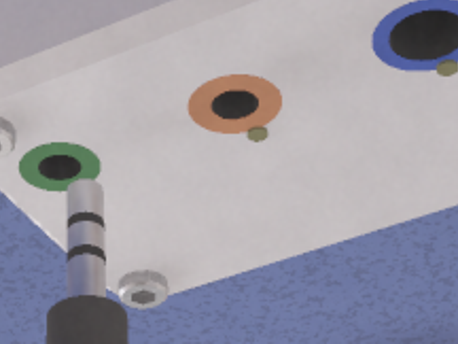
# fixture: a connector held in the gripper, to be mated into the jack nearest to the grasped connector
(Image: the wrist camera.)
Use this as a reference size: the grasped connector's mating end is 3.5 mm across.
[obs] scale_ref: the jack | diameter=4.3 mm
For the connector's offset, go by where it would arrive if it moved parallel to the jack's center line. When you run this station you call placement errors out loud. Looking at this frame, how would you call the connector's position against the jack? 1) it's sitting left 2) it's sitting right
2
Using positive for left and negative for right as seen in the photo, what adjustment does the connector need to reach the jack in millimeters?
+2.4 mm
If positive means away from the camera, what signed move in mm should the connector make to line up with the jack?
+1.5 mm
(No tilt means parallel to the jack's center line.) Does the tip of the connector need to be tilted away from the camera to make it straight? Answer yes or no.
no
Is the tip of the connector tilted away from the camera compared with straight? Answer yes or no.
yes
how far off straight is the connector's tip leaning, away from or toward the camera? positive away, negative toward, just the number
+3°
